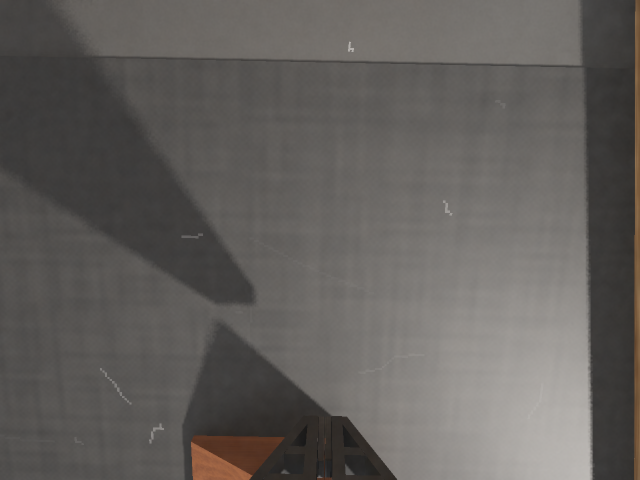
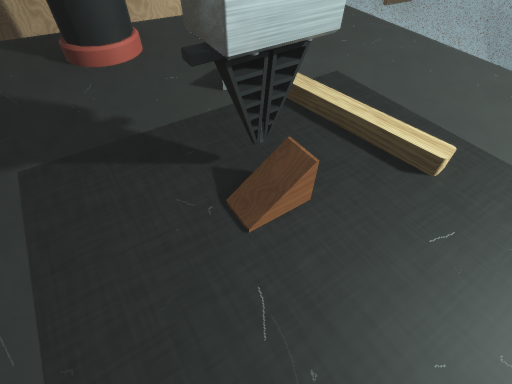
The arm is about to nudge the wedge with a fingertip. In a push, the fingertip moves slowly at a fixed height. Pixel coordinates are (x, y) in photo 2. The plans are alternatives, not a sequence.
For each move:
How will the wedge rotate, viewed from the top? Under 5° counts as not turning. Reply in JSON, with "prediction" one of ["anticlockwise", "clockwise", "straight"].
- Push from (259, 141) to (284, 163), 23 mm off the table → {"prediction": "clockwise"}
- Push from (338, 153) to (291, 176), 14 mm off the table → {"prediction": "straight"}
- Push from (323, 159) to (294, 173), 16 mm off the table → {"prediction": "straight"}
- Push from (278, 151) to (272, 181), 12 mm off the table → {"prediction": "straight"}
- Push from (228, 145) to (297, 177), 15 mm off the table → {"prediction": "clockwise"}
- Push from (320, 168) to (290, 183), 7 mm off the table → {"prediction": "straight"}
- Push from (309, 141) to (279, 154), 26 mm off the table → {"prediction": "anticlockwise"}
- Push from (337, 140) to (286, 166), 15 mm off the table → {"prediction": "anticlockwise"}
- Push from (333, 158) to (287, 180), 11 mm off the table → {"prediction": "straight"}
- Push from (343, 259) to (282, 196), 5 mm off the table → {"prediction": "straight"}
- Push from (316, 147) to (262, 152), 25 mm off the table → {"prediction": "anticlockwise"}
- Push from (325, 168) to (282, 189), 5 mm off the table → {"prediction": "straight"}
